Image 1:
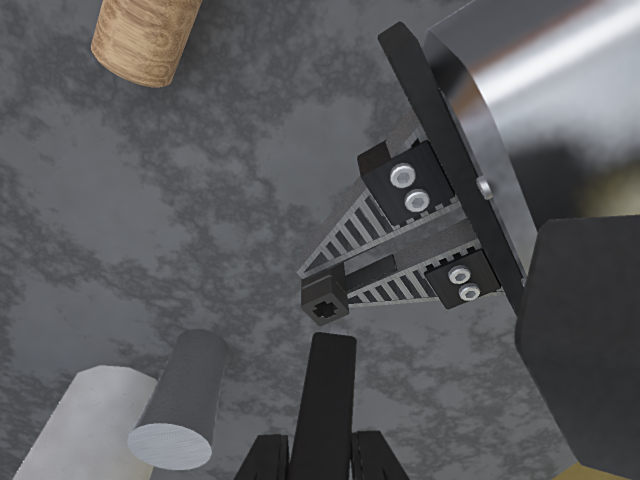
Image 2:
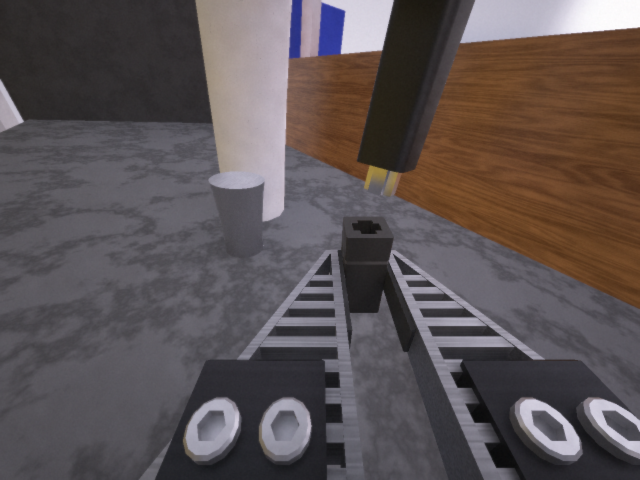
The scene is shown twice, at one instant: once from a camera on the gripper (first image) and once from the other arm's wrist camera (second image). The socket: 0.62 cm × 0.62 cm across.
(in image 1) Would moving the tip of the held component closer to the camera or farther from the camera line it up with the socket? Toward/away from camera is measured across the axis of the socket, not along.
farther
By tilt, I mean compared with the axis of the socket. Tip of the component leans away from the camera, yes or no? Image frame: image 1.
Yes
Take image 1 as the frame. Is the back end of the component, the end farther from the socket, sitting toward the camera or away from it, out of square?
Toward the camera
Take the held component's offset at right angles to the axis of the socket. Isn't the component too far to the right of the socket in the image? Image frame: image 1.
Yes
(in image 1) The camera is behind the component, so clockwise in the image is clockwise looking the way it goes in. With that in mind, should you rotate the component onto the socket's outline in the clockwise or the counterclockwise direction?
Rotate it in the counterclockwise direction.
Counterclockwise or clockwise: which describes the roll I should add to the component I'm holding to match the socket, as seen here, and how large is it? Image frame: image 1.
Counterclockwise, 35°.
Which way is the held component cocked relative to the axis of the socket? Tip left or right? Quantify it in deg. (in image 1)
8° right
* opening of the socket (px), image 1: [325, 310]
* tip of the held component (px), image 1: [335, 331]
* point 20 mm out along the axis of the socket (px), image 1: [328, 374]
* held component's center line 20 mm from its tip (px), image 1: [327, 399]
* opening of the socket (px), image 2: [366, 226]
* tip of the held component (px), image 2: [378, 191]
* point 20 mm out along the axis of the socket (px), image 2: [379, 127]
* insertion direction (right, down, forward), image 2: [0.00, 0.84, 0.54]
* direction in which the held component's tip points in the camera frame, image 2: [-0.16, 0.87, 0.47]
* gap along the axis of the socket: 9 mm
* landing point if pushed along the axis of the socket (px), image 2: [372, 233]
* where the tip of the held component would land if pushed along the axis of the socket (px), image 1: [333, 304]
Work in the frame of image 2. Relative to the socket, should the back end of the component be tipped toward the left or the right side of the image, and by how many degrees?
Toward the left side, 8 degrees
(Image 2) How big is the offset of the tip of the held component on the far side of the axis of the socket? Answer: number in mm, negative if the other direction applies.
-3
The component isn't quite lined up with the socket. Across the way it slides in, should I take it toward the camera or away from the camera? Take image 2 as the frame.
away
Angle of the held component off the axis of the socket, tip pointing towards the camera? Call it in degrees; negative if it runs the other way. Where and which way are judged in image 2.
6
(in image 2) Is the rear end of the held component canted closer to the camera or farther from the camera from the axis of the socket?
farther
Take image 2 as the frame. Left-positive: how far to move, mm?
2 mm
